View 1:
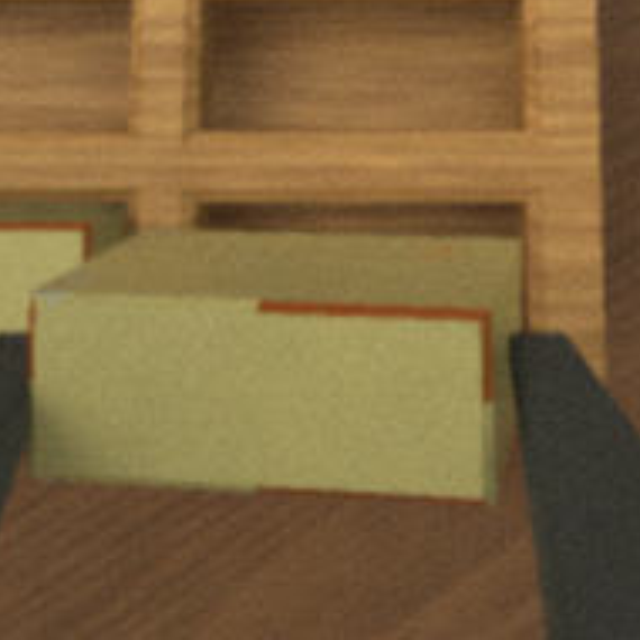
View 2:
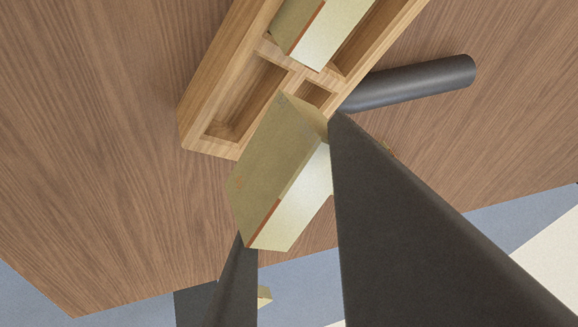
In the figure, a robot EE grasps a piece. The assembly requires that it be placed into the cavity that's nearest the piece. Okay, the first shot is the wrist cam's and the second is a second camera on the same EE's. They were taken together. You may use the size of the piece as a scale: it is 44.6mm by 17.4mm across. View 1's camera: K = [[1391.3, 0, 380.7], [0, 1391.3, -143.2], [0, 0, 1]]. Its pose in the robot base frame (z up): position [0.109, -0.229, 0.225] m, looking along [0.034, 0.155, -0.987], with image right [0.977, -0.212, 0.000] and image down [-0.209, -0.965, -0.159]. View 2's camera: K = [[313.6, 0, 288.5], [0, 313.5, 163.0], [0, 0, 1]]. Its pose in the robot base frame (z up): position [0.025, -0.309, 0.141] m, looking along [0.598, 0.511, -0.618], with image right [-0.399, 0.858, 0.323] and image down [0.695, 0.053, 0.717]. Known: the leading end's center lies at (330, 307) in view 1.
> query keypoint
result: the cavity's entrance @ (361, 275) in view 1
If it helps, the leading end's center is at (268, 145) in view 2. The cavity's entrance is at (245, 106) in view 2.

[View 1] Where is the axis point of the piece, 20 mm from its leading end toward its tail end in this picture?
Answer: (289, 354)

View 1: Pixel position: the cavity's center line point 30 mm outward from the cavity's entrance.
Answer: (358, 310)

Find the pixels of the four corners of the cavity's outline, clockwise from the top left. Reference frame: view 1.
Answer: (194, 203), (528, 203), (531, 348), (191, 348)

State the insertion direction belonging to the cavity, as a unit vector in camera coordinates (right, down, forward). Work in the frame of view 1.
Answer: [0.00, 0.16, 0.99]

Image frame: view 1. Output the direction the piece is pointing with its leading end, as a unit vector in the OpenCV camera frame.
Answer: [0.17, 0.08, 0.98]

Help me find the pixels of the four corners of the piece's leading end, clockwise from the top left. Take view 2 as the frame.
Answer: (279, 91), (311, 106), (258, 189), (226, 181)

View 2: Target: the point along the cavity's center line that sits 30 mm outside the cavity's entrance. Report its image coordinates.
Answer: (263, 151)

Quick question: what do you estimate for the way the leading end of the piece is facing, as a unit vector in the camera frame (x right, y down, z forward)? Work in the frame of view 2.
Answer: [-0.36, -0.57, 0.74]

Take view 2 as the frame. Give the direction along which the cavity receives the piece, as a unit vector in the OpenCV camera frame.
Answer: [-0.32, -0.72, 0.62]

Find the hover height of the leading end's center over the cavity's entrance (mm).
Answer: 29.4

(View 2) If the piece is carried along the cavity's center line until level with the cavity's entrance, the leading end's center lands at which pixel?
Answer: (249, 101)

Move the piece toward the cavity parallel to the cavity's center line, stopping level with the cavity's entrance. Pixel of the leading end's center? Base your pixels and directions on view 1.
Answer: (338, 273)

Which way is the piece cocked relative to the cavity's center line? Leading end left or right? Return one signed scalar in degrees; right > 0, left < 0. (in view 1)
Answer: 10

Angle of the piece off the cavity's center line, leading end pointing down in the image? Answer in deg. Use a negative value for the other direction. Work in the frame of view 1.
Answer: -5

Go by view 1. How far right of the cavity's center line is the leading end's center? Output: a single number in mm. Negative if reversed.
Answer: -3.2

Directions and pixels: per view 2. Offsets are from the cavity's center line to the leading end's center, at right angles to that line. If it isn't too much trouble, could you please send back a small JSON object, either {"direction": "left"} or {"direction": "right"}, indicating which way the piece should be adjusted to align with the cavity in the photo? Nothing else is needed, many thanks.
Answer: {"direction": "left"}

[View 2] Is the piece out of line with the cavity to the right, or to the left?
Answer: right
